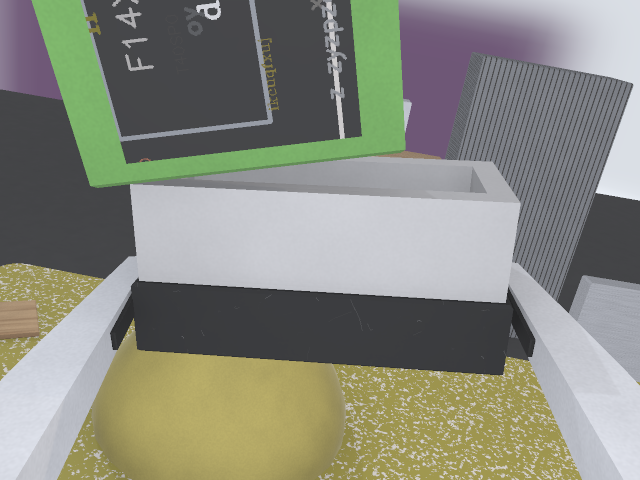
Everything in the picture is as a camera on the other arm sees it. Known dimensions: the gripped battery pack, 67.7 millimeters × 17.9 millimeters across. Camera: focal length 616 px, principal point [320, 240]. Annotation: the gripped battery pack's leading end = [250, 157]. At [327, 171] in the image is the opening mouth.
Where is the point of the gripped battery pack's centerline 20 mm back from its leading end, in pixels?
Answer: [234, 68]

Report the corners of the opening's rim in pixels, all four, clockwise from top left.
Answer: [164, 177], [193, 154], [472, 166], [487, 193]

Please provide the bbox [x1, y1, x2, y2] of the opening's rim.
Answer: [164, 154, 487, 193]

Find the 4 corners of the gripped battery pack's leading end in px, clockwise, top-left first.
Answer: [117, 161], [391, 129], [400, 152], [97, 187]

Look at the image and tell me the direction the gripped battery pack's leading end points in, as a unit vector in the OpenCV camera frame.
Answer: [0.11, 0.87, 0.47]

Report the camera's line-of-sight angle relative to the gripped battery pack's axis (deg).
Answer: 70

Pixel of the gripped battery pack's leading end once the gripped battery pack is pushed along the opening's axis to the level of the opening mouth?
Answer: [251, 181]

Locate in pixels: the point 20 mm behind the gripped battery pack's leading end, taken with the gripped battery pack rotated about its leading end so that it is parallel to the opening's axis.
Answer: [248, 65]

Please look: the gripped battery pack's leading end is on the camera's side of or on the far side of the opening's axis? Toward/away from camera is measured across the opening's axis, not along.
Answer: Camera's side

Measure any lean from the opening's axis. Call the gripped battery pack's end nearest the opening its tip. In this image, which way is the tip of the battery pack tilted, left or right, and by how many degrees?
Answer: Right, 8 degrees

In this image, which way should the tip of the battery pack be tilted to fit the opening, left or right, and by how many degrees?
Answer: Left, 8 degrees

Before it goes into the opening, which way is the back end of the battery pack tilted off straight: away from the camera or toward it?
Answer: The back end is tilted 7° toward the camera.

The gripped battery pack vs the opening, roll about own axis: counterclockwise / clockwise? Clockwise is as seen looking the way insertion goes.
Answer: Counterclockwise

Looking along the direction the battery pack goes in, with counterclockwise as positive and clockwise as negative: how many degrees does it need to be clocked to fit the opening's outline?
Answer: -6°
